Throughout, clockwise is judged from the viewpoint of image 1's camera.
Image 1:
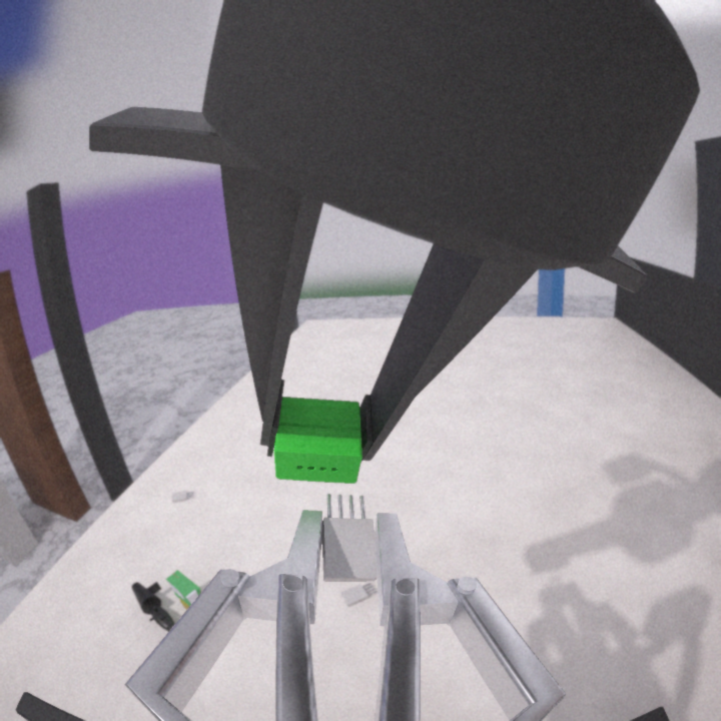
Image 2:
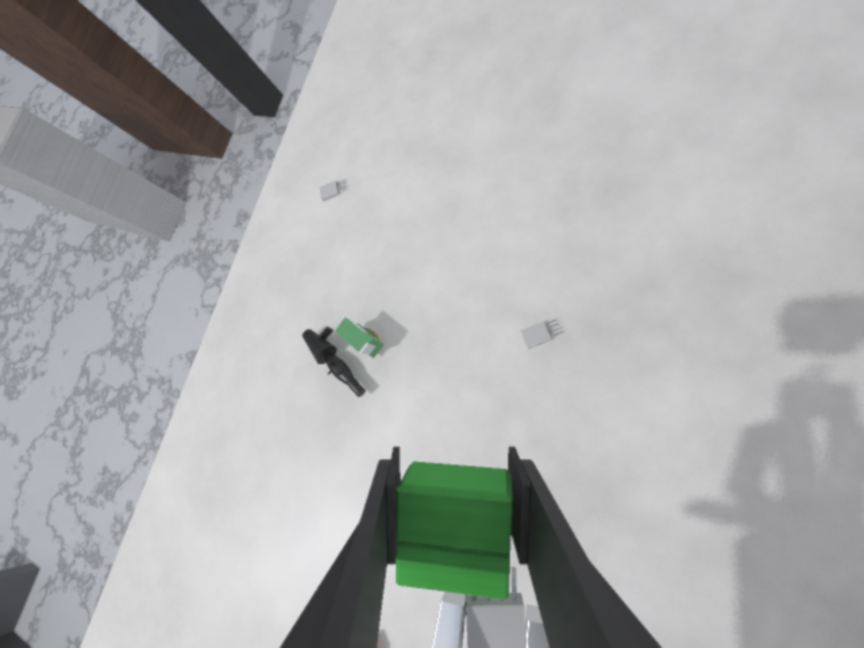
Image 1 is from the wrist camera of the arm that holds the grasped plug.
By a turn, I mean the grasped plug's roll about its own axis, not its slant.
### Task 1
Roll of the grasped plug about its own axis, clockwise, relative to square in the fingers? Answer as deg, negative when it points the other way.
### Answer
+11
